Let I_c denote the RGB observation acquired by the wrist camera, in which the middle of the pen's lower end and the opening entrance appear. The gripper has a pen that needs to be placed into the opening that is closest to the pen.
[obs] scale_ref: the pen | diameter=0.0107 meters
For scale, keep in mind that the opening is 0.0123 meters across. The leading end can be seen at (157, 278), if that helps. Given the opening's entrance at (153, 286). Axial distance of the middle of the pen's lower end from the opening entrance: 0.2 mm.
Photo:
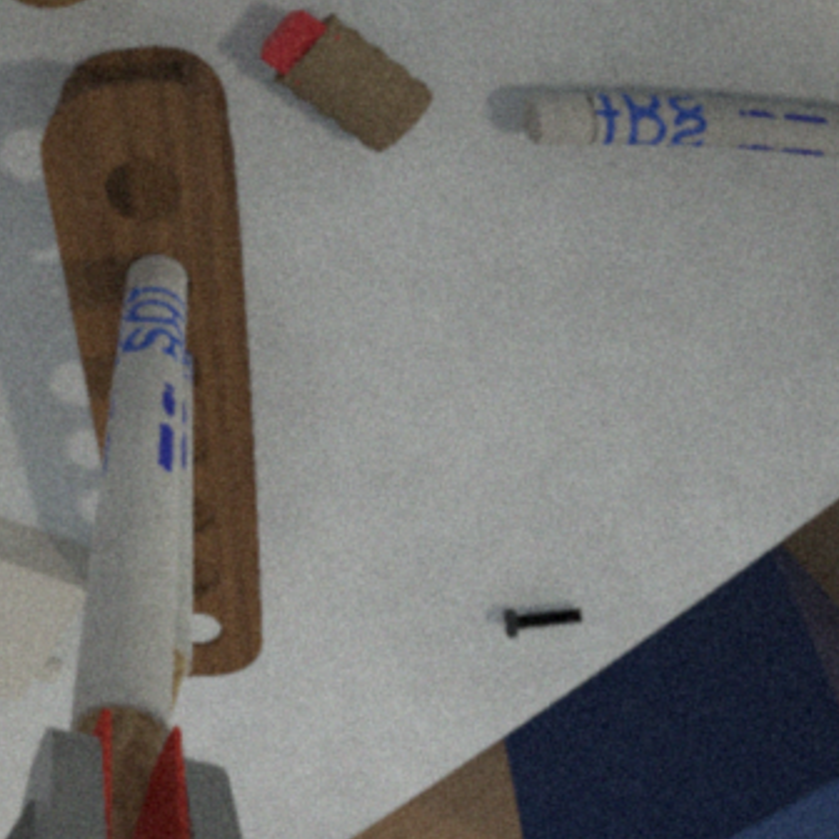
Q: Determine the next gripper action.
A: Move the pen 0.7 mm left and 2.0 mm to the far side. Then push it straight in.

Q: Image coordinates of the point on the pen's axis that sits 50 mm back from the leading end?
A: (144, 429)

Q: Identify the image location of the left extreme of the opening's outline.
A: (119, 284)

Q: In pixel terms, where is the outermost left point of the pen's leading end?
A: (133, 276)

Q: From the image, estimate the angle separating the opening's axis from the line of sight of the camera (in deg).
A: 27°

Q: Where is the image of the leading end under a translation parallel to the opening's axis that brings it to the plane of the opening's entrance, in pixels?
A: (157, 277)

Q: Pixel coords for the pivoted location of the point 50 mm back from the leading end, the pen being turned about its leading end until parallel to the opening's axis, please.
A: (149, 430)

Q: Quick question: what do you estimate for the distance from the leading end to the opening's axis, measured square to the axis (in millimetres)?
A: 2.1 mm
